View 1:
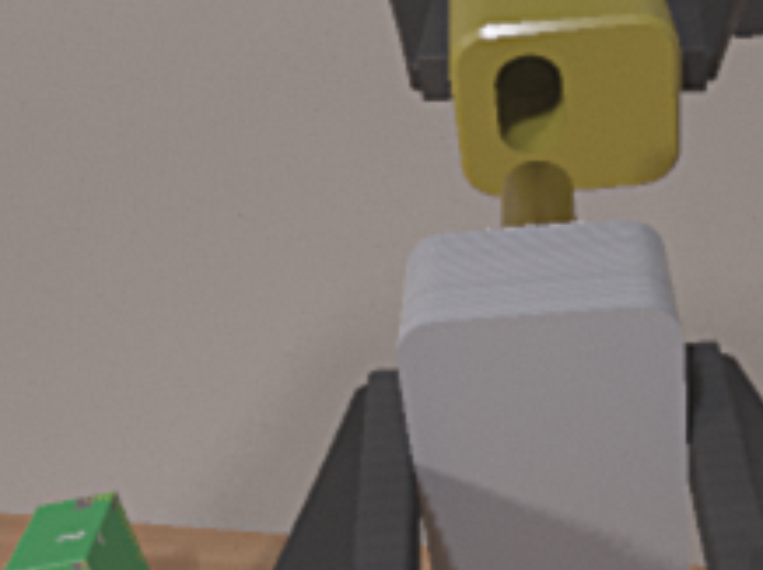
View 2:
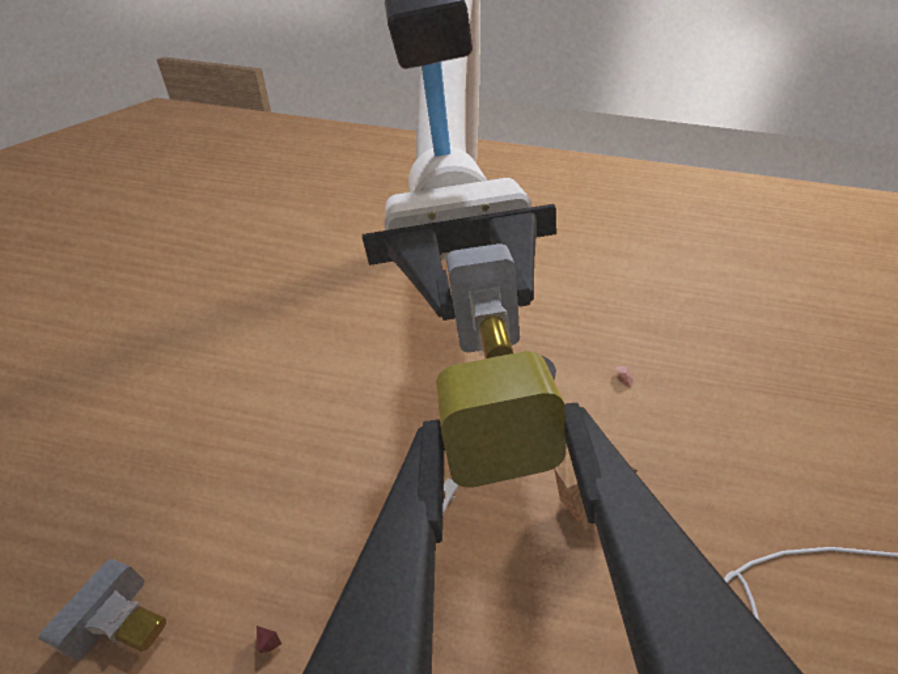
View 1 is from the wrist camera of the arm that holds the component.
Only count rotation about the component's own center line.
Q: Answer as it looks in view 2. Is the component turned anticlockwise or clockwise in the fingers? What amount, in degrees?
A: 0°
